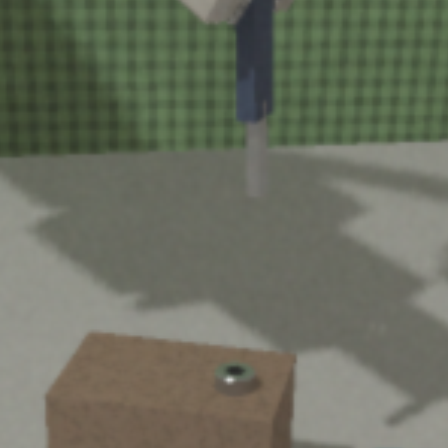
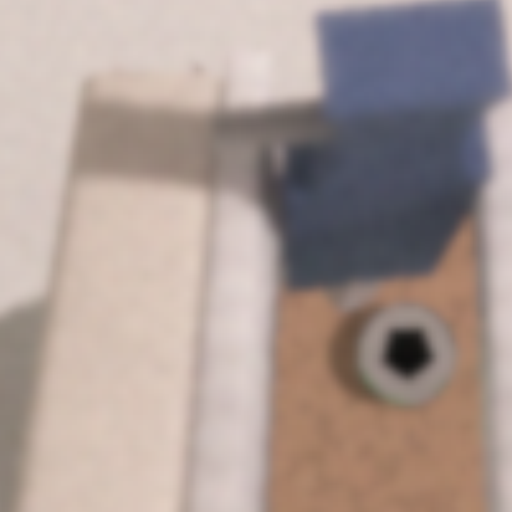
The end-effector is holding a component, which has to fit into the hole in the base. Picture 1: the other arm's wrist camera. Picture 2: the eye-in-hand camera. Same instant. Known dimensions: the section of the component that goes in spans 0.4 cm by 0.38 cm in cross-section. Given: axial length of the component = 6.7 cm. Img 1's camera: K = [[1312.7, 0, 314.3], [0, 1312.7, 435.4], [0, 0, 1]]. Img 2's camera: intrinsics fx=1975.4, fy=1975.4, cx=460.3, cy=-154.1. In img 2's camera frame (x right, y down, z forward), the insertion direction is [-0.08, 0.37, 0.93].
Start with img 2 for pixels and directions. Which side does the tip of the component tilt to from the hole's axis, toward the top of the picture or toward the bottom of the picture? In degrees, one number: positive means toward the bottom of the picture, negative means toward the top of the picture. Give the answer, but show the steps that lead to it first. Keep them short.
Tip at (347, 282)
50 mm back along its center line: (388, 143)
If it were straight, that would be at (381, 88)
The difference has a component of 54.5 px toward the bottom of the picture
At about 23.06 px/mm, that's 54.5 / 23.06 = 2.4 mm
Its tail end leans asin(2.4 / 50) = 3° that way, so its tip points toward the top of the picture
Answer: -3
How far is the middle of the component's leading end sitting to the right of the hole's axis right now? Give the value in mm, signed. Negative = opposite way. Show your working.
Tip at (347, 282), hole at (407, 352)
Gap along the axis ≈ 35.2 mm
Pushed straight in, it lands at (334, 353)
Its miss has a component of 72.6 px left
Scale that way ≈ 12.09 px/mm
Offset = 72.6 / 12.09 = 6.0 mm
Answer: -6.0
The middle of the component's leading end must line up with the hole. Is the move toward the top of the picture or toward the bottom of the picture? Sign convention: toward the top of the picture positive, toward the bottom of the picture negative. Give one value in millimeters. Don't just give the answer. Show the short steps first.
Tip at (347, 282), hole at (407, 352)
Gap along the axis ≈ 35.2 mm
Pushed straight in, it lands at (334, 353)
Its miss has a component of 2.0 px toward the bottom of the picture
Scale that way ≈ 12.38 px/mm
Offset = 2.0 / 12.38 = 0.2 mm
Answer: 0.2
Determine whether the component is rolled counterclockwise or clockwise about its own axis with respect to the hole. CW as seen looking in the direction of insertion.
Clockwise
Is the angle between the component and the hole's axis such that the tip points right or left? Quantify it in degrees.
0°
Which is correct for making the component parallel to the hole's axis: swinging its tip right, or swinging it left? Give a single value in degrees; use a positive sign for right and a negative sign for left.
0
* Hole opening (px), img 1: (235, 370)
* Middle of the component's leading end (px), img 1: (256, 194)
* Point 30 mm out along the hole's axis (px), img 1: (239, 229)
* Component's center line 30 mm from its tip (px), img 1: (255, 33)
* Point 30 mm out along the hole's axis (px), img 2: (432, 294)
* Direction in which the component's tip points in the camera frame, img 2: [-0.09, 0.33, 0.94]
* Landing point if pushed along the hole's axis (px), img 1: (250, 359)
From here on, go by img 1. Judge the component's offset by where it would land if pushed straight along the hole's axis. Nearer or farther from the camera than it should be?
farther
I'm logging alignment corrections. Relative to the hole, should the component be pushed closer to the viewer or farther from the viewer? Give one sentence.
It should be pushed closer to the viewer.
